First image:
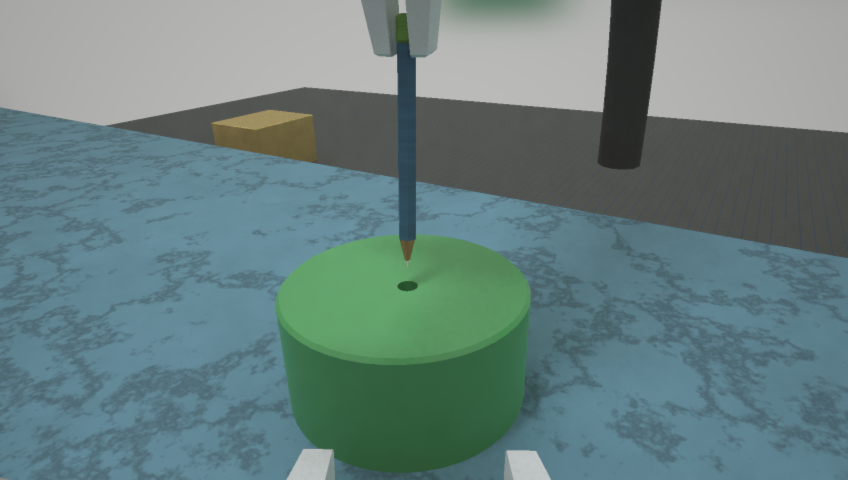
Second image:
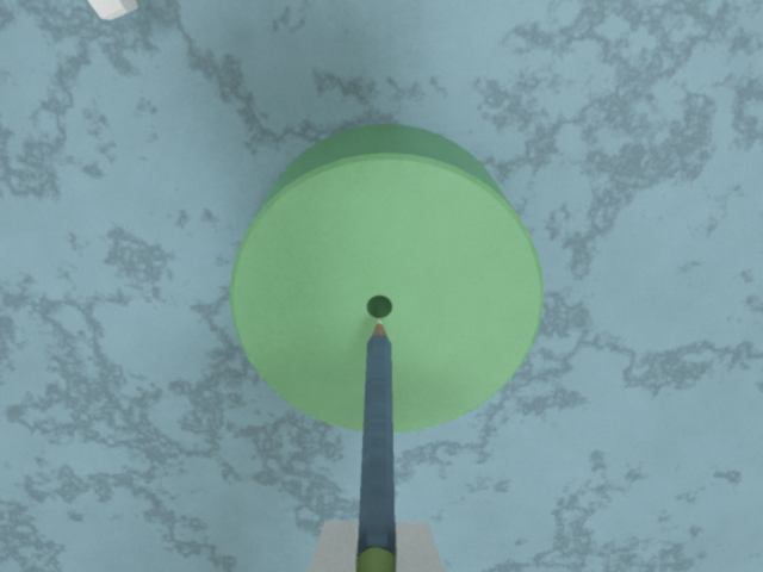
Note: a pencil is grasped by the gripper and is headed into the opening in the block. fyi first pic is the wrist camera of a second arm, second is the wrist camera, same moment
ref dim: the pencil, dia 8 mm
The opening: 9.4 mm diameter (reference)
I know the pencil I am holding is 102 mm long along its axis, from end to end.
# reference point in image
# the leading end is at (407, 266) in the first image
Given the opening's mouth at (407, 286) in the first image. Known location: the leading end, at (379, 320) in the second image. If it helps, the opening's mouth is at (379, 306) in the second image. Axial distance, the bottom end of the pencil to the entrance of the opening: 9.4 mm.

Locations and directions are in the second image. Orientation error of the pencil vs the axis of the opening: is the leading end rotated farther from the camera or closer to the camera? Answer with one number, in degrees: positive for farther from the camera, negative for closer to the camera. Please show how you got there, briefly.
If it were straight, the pencil would be seen about 29° from end-on
It's seen about 32° from end-on
Its back end leans 32 - 29 = 3° farther from the camera, so its leading end points closer to the camera
So: -3
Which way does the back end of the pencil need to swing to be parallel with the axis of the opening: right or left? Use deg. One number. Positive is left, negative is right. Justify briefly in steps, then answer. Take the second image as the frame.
Leading end at (379, 320)
50 mm back along its center line: (378, 419)
If it were straight, that would be at (379, 410)
The difference has a component of 1.4 px left
At about 3.73 px/mm, that's 1.4 / 3.73 = 0.4 mm
Its back end leans asin(0.4 / 50) = 0° that way
So: 0
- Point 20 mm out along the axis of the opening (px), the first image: (406, 245)
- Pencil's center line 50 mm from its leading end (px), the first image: (406, 154)
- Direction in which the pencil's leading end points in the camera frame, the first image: [-0.01, 0.93, 0.37]
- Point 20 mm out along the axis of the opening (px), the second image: (379, 334)
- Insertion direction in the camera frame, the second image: [0.00, -0.43, 0.90]
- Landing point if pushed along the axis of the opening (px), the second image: (379, 308)
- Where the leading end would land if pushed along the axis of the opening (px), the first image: (408, 285)
